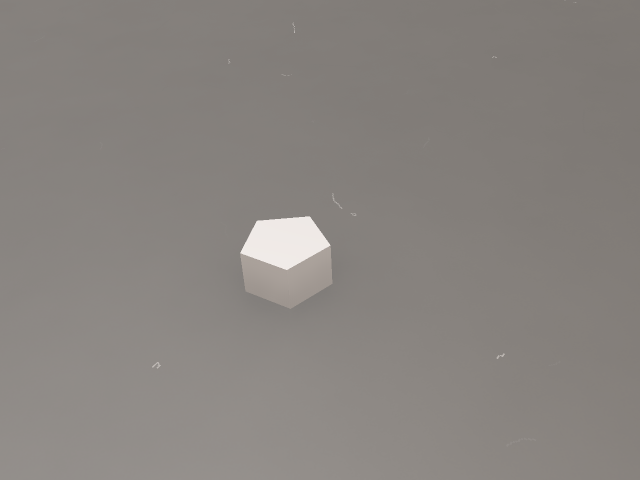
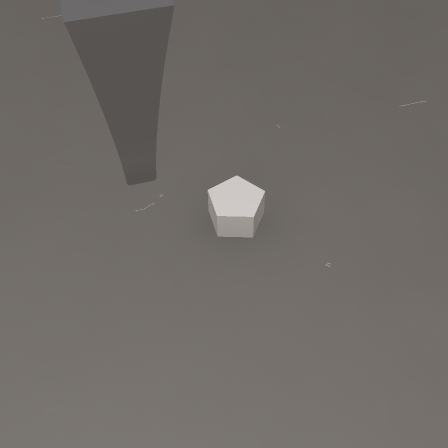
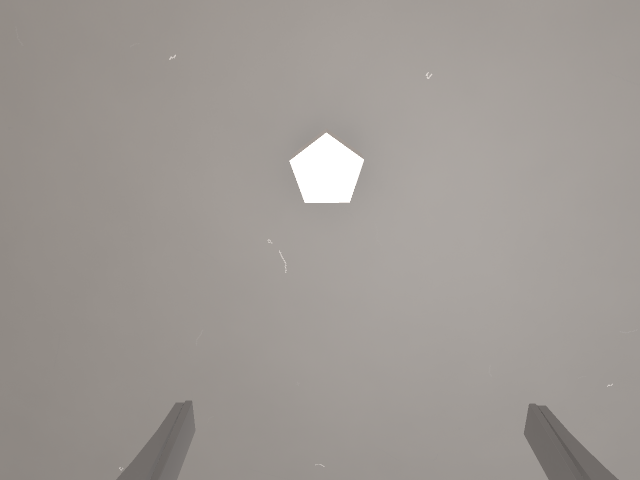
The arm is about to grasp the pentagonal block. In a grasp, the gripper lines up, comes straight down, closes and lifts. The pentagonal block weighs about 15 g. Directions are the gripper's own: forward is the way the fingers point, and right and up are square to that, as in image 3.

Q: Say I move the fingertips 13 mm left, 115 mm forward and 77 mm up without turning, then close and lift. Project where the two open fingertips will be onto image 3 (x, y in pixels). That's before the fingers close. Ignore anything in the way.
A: (217, 130) and (429, 130)

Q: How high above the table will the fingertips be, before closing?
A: 4 mm

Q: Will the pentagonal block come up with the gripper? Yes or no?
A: No

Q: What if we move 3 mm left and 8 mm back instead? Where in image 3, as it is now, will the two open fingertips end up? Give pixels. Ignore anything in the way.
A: (176, 432) and (524, 435)

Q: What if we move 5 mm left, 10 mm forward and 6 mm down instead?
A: (189, 409) and (496, 412)

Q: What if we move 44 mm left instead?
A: (57, 414) and (385, 417)

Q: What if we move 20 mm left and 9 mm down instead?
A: (134, 438) and (457, 441)
